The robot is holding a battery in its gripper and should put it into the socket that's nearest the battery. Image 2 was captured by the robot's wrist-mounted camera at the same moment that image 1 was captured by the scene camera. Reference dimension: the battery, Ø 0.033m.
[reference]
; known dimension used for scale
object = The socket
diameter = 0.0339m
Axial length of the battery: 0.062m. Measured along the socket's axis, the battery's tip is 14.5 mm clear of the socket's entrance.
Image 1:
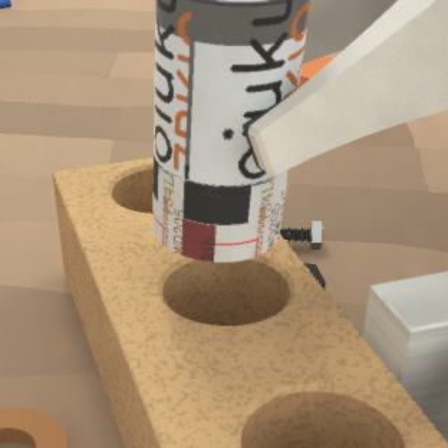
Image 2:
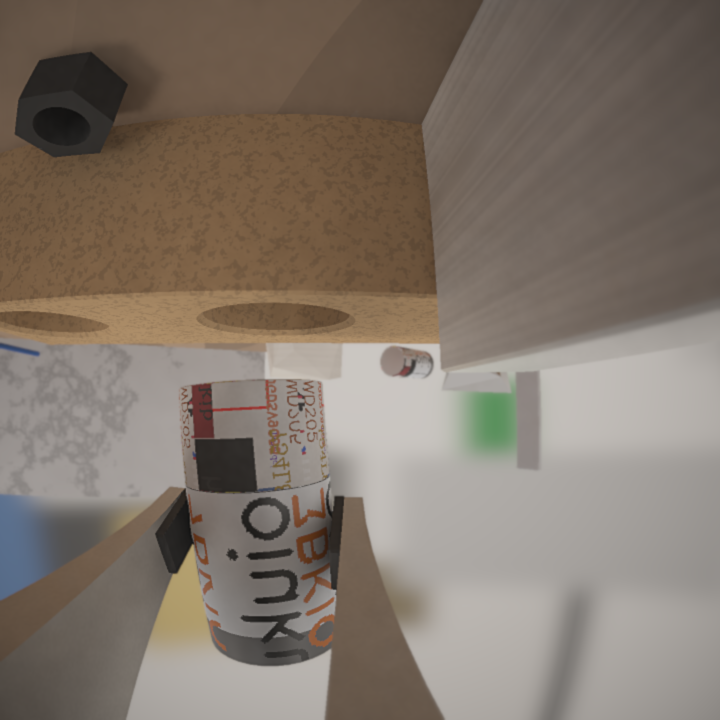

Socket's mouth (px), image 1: (225,285)
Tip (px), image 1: (216,227)
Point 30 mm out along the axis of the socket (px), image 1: (228,181)
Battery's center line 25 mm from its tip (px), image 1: (222,138)
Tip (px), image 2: (250,385)
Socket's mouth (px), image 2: (275,322)
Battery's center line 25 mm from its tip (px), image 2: (259,494)
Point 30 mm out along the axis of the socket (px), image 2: (276,454)
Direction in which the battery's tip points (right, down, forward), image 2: [-0.08, -0.99, 0.13]
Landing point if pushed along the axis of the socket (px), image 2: (251,323)
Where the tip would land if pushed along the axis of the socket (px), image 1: (215,275)

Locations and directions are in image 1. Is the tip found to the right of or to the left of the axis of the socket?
Left

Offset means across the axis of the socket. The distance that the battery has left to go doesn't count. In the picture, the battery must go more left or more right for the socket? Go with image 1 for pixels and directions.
More right

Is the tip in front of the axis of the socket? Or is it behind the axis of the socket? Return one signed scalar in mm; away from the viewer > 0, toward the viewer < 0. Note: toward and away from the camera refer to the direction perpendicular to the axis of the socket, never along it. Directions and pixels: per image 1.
5.1

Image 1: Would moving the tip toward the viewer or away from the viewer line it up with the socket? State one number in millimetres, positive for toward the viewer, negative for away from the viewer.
5.1

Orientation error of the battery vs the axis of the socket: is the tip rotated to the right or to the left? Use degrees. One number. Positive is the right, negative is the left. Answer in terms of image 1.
-3.0

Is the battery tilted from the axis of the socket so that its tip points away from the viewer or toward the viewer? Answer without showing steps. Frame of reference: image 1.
Away

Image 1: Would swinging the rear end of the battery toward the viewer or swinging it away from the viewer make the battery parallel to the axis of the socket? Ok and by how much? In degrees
Away, 2.4°
